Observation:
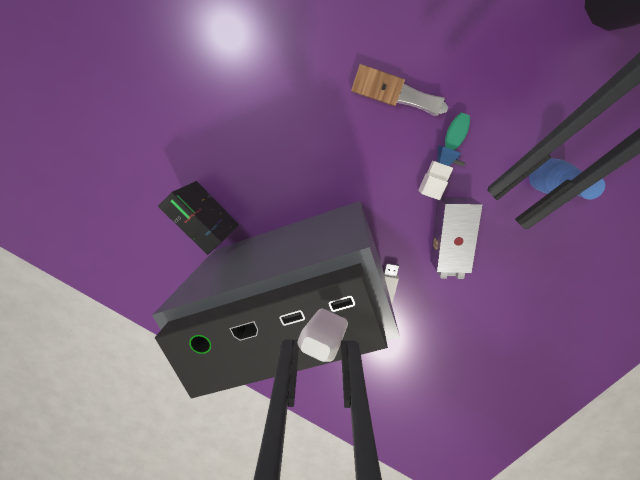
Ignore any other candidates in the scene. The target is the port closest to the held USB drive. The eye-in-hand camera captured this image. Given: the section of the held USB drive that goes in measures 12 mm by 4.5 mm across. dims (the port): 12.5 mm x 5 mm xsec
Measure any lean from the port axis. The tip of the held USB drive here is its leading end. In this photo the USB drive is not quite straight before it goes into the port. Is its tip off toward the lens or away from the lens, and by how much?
Away from the lens, 17°
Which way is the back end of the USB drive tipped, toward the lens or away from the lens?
Toward the lens
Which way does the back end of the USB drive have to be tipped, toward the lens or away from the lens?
Away from the lens
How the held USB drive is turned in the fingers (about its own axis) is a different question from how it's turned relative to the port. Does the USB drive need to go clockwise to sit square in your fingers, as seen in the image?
No
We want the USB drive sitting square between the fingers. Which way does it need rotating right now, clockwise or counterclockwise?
It needs rotating counterclockwise, by 21°.
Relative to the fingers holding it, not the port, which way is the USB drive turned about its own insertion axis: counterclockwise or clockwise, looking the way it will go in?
Clockwise
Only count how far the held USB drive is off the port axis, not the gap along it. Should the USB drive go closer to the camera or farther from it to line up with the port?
Closer
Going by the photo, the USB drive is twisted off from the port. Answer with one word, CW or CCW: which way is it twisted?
CW
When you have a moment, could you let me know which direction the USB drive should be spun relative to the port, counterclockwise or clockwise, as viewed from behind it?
Counterclockwise
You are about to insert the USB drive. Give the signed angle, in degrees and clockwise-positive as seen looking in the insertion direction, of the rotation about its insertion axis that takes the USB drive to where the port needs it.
-40°
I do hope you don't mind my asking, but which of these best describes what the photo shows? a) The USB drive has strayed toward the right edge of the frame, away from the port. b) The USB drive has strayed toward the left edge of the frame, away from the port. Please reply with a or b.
b
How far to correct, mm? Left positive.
-4.1 mm
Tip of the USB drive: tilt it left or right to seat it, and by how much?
Left by 7°
